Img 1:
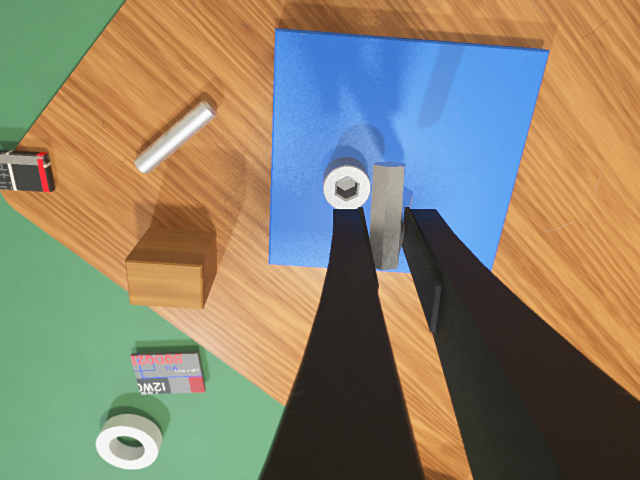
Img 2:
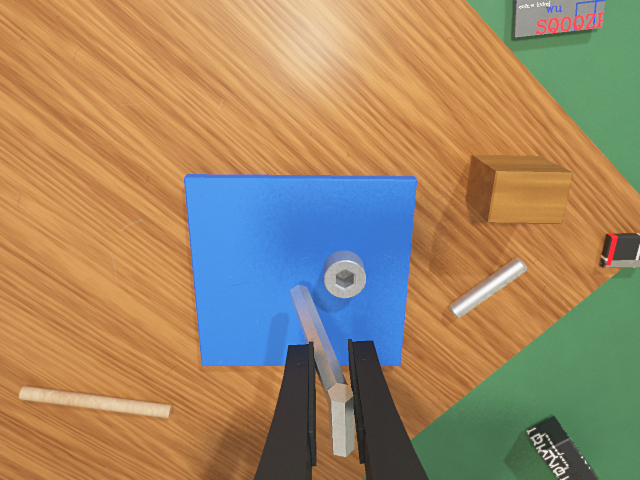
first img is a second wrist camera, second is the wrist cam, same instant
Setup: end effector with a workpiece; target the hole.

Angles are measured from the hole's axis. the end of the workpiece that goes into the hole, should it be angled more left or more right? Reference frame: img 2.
right

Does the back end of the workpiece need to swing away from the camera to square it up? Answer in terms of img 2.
No

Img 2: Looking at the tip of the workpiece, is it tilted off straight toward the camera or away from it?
Toward

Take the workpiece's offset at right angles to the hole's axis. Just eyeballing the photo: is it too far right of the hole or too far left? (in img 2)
It's too far left.

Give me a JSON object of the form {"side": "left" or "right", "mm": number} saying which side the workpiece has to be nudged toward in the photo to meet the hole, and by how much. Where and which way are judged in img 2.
{"side": "right", "mm": 18.8}
